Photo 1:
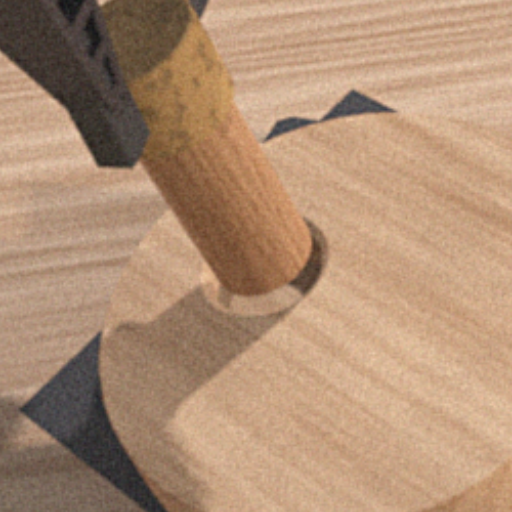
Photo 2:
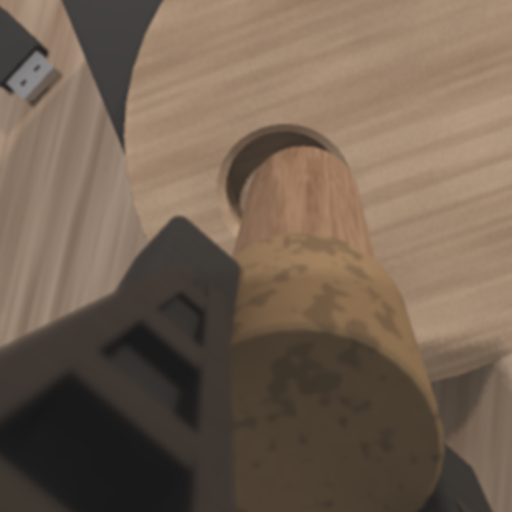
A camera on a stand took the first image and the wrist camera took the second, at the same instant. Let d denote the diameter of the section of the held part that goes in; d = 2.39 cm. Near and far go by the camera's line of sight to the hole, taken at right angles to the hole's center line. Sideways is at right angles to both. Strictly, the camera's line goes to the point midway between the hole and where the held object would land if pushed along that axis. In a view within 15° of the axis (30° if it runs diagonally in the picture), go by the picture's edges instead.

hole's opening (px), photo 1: (264, 264)
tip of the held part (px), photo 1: (262, 254)
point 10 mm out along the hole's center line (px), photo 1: (252, 237)
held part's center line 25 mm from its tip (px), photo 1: (220, 186)
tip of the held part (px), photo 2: (303, 199)
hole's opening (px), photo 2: (284, 191)
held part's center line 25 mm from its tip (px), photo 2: (303, 248)
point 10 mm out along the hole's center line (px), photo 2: (285, 203)
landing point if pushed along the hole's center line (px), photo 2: (301, 190)
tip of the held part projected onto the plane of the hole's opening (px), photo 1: (272, 274)
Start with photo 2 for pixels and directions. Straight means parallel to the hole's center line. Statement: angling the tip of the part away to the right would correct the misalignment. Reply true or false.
false
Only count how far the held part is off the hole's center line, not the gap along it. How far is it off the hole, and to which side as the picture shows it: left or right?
4.0 mm to the right
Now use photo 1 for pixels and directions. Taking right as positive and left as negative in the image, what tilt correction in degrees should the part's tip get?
-5°
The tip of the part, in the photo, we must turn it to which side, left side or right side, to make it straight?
left
